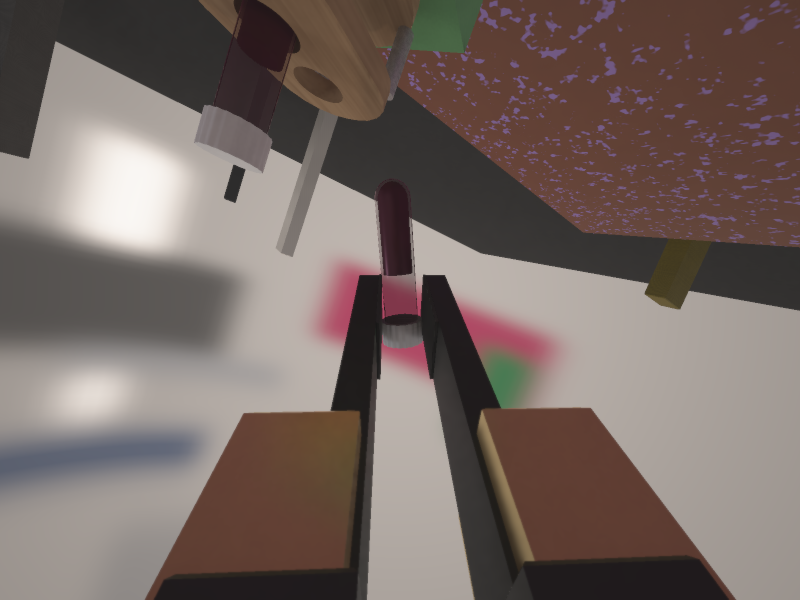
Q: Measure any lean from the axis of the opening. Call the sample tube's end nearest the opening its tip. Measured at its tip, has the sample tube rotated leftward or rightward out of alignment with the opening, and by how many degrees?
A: Leftward, 25°

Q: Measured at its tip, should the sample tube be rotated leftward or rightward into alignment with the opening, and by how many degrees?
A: Rightward, 25°

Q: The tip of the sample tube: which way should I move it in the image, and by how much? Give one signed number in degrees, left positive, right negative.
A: -25°

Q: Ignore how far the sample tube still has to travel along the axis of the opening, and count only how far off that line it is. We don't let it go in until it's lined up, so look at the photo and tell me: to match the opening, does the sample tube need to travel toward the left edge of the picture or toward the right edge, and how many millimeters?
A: Toward the left edge, 28.2 mm

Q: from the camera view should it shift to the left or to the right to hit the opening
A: to the left

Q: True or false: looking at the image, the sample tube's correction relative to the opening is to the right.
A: False
